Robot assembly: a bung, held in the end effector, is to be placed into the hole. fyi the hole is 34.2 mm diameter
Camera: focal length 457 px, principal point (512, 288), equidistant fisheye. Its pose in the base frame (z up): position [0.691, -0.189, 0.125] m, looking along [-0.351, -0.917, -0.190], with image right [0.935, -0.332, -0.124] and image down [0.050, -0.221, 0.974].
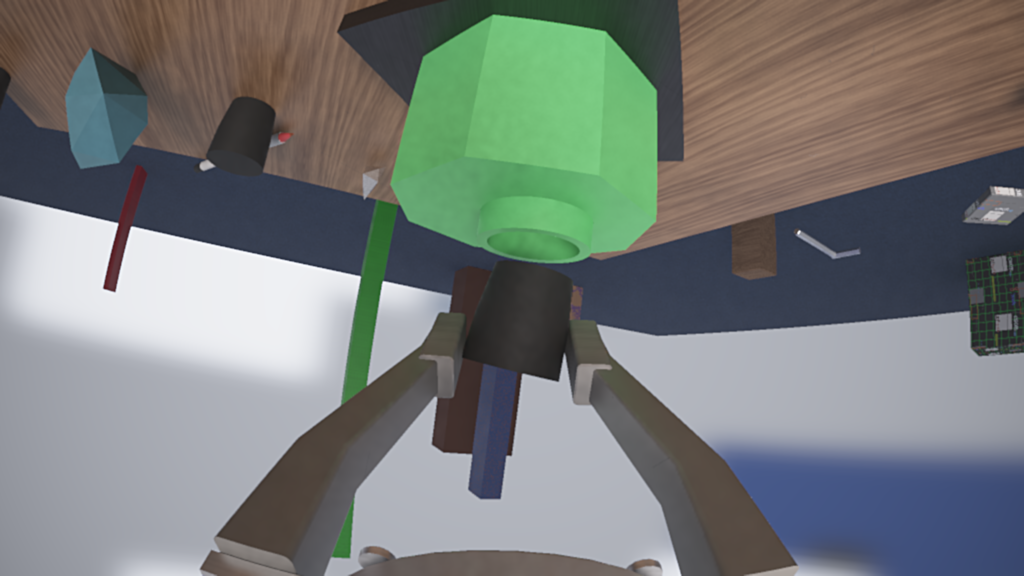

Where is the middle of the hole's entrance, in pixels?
(533, 247)
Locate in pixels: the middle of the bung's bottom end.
(534, 273)
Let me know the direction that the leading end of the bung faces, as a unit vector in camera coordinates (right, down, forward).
[0.25, -0.96, 0.16]
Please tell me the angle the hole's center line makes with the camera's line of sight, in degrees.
74°
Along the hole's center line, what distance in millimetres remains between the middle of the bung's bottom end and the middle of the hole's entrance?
10 mm
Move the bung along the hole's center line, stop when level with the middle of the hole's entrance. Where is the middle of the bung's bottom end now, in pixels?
(537, 247)
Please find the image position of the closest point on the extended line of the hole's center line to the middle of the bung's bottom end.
(530, 272)
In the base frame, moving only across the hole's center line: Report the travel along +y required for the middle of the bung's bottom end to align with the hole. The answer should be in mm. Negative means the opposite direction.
0
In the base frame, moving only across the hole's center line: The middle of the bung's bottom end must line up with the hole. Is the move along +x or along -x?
-x
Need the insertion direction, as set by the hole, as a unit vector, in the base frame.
[0.00, 0.00, -1.00]
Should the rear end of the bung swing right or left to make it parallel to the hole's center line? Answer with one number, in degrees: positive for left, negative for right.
-7
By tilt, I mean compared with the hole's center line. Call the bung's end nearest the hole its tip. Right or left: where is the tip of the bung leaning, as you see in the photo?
right
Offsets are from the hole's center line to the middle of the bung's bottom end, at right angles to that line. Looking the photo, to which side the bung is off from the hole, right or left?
Right
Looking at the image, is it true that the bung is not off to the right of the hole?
No
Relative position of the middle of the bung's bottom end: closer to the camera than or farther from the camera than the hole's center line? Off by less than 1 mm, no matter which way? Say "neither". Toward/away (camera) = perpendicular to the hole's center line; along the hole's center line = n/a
neither
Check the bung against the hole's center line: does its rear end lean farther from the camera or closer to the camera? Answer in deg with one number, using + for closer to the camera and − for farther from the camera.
-1
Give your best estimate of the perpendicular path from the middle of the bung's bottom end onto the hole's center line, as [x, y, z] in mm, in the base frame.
[-1.3, 0.5, 0.0]
